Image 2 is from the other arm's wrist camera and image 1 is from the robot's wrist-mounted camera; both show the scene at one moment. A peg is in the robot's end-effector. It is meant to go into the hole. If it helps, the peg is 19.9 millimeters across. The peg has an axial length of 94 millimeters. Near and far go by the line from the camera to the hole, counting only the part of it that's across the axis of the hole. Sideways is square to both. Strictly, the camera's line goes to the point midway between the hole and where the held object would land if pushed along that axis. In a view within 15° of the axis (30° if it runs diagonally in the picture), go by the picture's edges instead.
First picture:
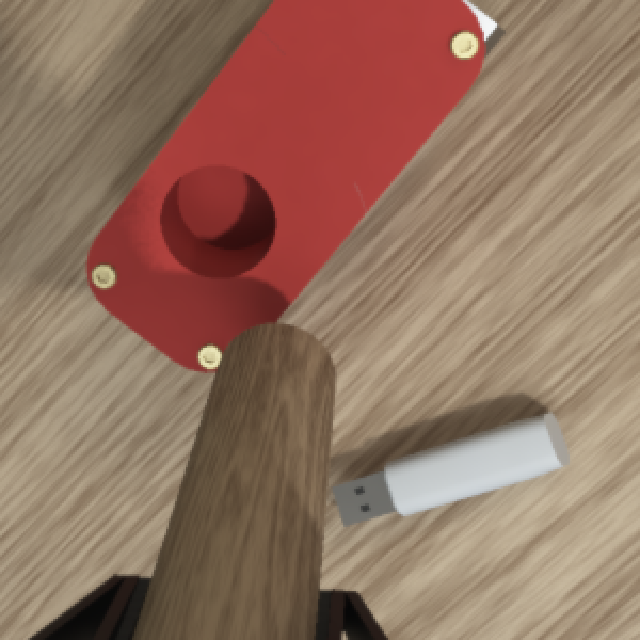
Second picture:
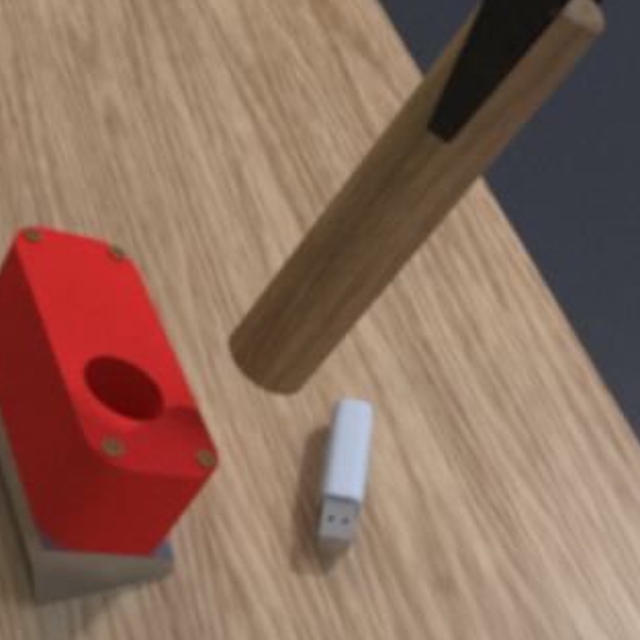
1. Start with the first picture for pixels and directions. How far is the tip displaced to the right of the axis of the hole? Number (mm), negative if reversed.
18.3
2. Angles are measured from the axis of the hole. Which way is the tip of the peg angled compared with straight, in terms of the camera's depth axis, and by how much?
Toward the camera, 3°
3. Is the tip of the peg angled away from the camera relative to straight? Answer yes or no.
no
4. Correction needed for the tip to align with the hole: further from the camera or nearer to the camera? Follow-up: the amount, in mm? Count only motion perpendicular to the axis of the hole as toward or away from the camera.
Nearer, 16.4 mm
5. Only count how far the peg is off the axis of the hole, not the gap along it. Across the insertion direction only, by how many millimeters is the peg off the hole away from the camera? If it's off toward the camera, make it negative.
+16.4 mm
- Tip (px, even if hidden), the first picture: (276, 376)
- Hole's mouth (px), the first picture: (217, 222)
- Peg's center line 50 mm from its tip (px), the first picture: (248, 525)
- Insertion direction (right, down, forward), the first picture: [0.12, -0.27, 0.96]
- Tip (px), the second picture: (263, 364)
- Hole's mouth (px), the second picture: (124, 388)
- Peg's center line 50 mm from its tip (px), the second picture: (403, 189)
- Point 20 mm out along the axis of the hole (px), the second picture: (164, 323)
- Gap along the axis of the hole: 20.9 mm
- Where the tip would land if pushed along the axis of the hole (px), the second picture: (217, 428)
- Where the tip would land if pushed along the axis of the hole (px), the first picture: (285, 337)
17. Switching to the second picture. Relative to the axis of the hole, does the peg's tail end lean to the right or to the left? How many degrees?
Right, 3 degrees
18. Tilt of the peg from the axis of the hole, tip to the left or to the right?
Left
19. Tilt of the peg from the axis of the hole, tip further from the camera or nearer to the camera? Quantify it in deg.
Further, 1 degree
